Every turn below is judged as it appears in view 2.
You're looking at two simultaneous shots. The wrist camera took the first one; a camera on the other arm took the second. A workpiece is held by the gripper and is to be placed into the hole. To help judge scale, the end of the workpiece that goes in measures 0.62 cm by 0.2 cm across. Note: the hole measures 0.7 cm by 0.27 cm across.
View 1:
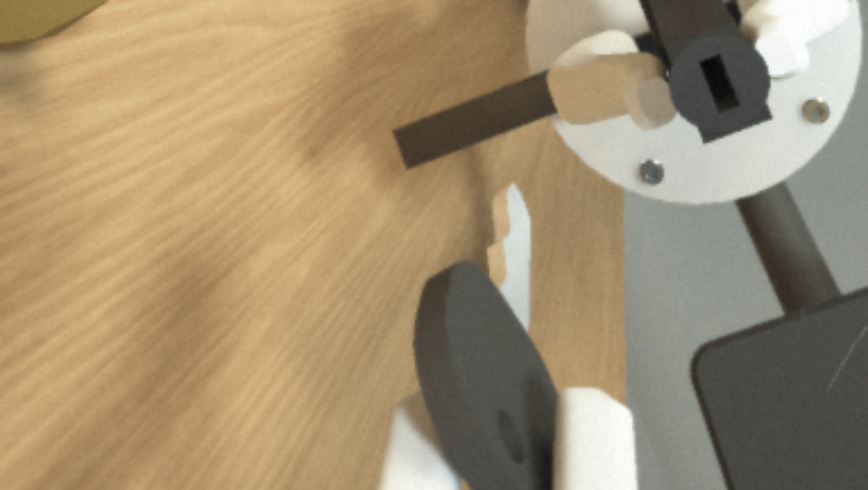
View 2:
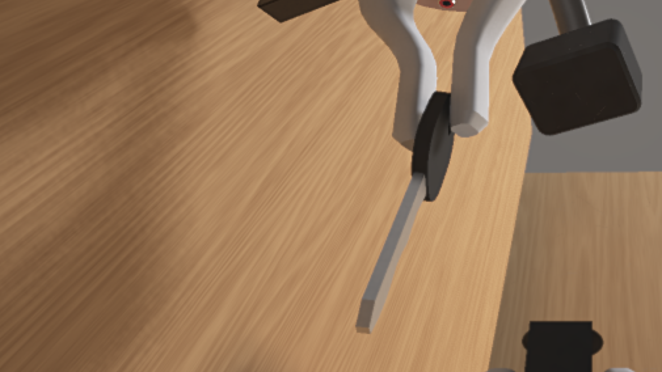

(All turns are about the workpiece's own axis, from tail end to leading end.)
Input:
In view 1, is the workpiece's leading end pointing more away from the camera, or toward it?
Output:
away
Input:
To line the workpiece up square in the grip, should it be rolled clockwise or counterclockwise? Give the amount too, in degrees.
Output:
counterclockwise, 30.4°
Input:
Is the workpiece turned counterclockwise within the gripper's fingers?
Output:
no
